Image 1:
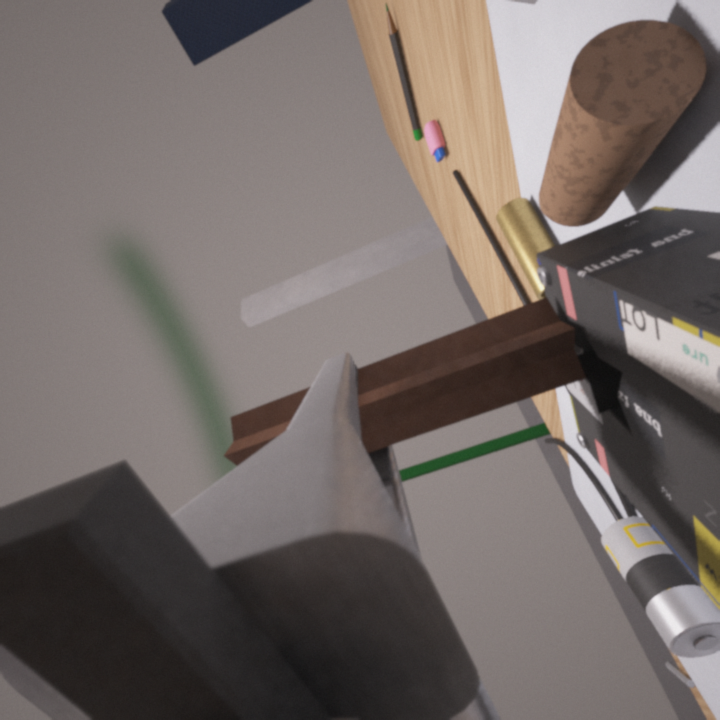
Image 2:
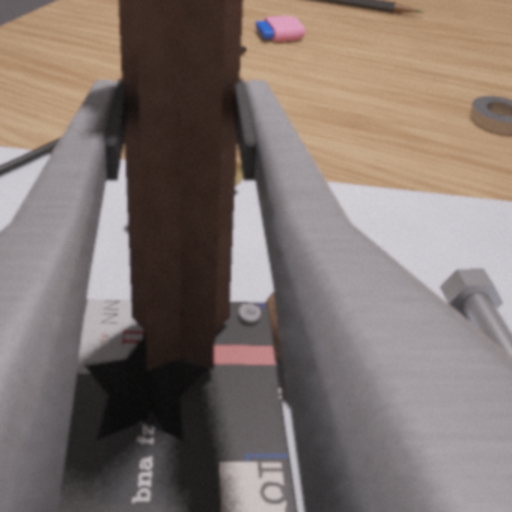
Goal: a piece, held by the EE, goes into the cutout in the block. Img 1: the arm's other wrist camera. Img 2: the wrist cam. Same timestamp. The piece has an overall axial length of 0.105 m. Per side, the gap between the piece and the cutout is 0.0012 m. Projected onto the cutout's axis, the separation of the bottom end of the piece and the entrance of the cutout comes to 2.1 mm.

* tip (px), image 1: [562, 339]
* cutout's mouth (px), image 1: [598, 380]
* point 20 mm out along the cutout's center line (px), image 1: [524, 405]
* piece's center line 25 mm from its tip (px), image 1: [478, 369]
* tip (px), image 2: [180, 331]
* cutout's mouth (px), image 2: [145, 384]
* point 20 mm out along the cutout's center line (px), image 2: [143, 320]
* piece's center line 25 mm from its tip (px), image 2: [180, 253]
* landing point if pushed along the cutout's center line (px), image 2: [180, 337]
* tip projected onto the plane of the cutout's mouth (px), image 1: [569, 337]
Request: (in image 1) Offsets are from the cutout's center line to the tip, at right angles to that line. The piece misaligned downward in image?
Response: No
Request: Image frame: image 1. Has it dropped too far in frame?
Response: No
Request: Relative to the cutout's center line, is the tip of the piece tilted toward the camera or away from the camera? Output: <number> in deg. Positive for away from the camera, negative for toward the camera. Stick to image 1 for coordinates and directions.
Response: 0
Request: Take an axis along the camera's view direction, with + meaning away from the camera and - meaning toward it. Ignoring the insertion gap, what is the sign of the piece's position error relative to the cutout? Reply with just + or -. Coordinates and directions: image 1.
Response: +
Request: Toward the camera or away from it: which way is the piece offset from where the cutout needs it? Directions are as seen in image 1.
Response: Away
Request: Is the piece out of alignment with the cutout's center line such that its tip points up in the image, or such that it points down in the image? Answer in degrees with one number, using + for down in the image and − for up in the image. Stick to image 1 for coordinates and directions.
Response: 0
